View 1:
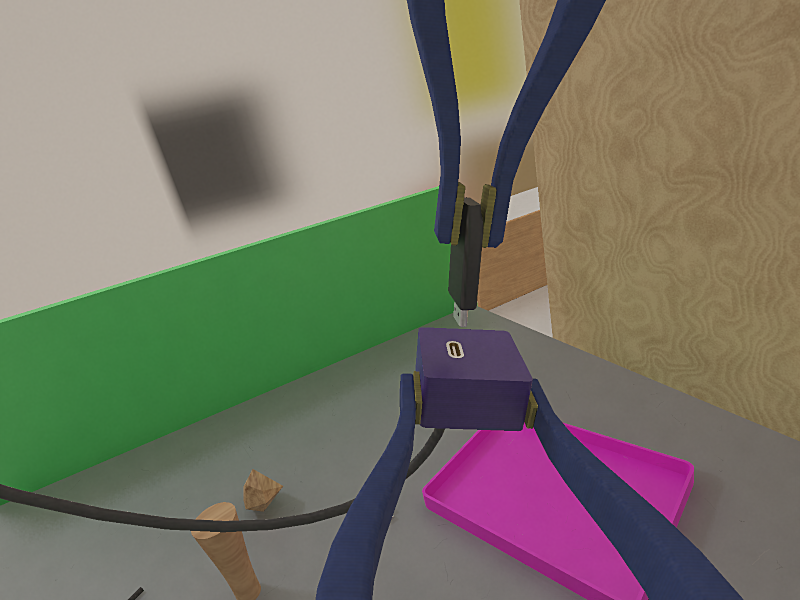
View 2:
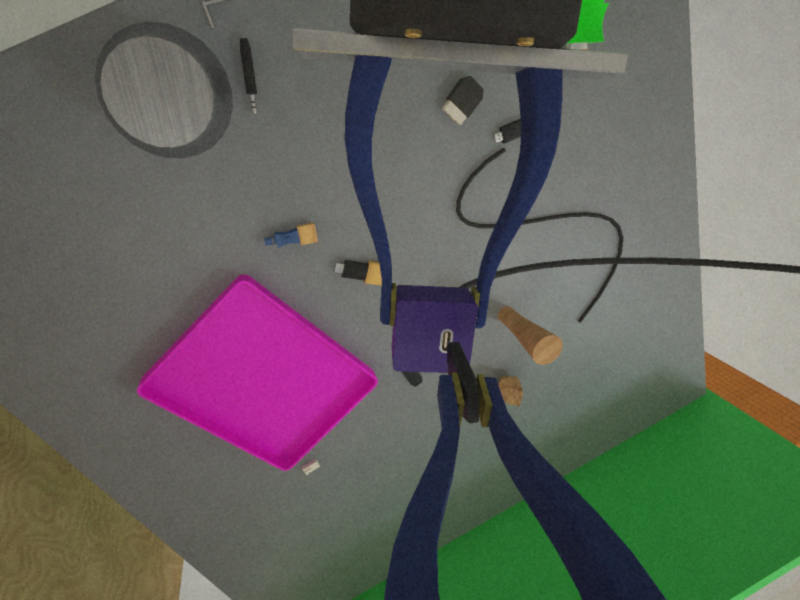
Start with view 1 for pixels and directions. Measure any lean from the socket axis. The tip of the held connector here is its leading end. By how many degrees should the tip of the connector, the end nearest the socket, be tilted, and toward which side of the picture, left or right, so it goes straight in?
2° to the left
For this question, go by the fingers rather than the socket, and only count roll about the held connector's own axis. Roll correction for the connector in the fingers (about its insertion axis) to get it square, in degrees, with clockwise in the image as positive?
8°
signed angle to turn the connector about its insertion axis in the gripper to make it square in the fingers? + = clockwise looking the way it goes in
+8°
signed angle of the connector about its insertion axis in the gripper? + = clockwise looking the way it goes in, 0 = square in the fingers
-8°
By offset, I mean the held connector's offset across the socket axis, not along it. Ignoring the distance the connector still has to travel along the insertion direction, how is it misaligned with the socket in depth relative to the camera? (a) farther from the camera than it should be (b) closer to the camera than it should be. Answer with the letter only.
b
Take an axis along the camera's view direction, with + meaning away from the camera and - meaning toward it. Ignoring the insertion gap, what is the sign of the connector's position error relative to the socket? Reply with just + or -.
-
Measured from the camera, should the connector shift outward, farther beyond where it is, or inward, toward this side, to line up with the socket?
Outward
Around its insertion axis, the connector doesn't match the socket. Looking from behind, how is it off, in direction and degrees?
Counter-clockwise by 8°
